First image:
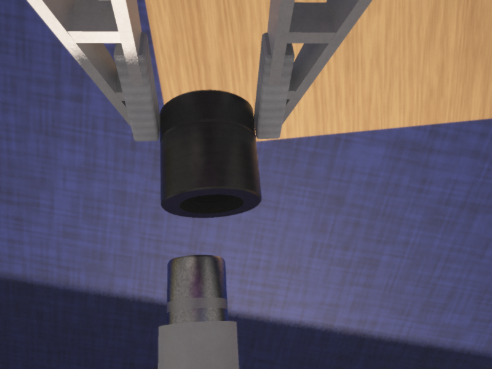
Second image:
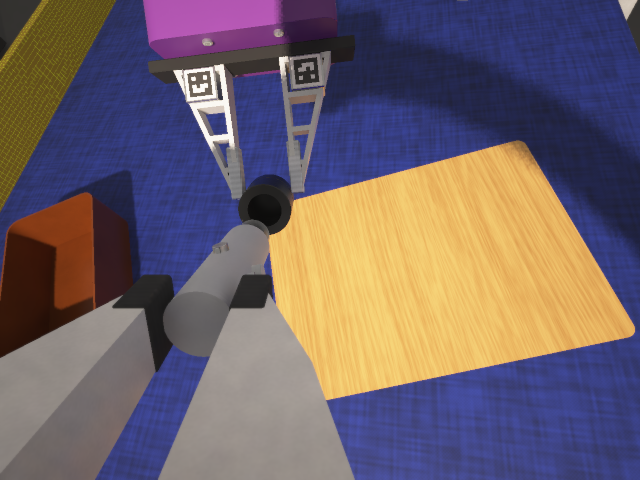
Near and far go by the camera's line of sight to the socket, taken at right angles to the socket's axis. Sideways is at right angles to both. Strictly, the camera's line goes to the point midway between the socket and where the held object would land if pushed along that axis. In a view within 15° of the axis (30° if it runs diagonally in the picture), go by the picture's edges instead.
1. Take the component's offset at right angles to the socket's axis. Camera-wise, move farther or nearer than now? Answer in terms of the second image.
Nearer
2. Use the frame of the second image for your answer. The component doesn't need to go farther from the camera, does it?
No, it doesn't.
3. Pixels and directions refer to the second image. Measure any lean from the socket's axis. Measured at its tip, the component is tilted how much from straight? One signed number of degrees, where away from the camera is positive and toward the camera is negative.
+1.8°
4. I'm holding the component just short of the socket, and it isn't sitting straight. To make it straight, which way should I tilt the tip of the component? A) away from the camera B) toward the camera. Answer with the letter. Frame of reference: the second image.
B
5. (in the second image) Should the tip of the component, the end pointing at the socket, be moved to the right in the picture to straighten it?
No
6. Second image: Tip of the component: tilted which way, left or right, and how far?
2.2° to the right
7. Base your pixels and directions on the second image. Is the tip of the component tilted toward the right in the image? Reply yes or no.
yes
